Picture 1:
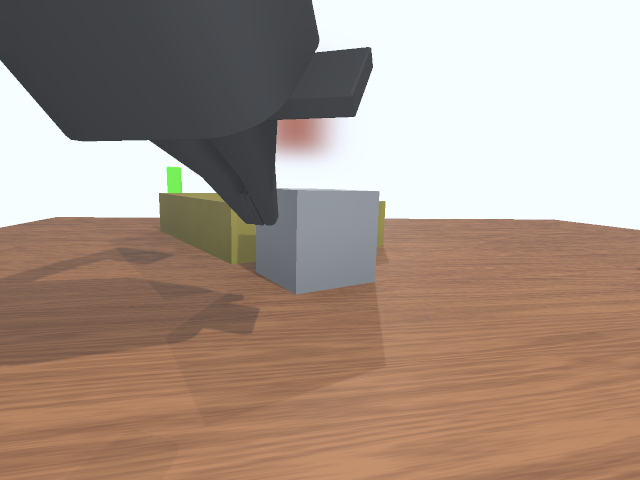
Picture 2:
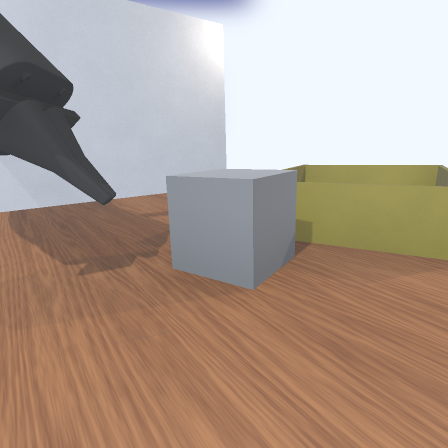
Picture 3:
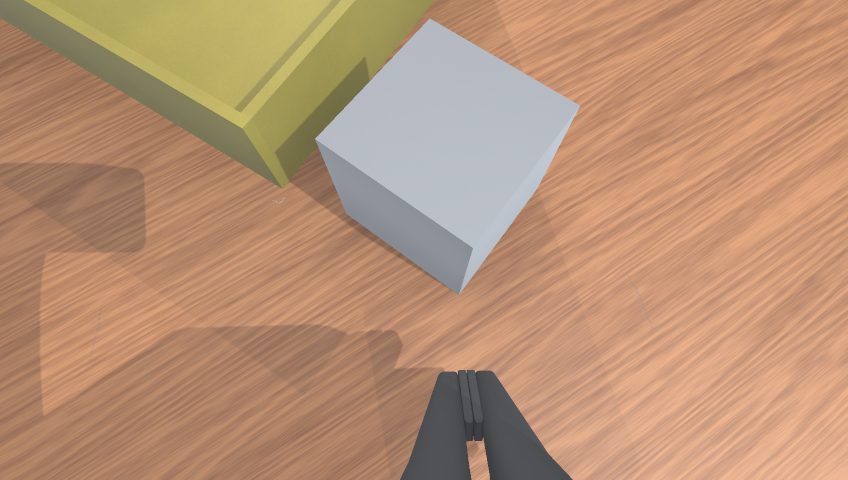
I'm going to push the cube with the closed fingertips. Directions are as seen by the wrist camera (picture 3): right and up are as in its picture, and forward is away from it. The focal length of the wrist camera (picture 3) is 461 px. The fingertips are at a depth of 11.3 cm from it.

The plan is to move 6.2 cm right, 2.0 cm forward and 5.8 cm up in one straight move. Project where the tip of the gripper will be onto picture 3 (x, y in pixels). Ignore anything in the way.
(673, 157)

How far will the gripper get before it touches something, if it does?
All the way
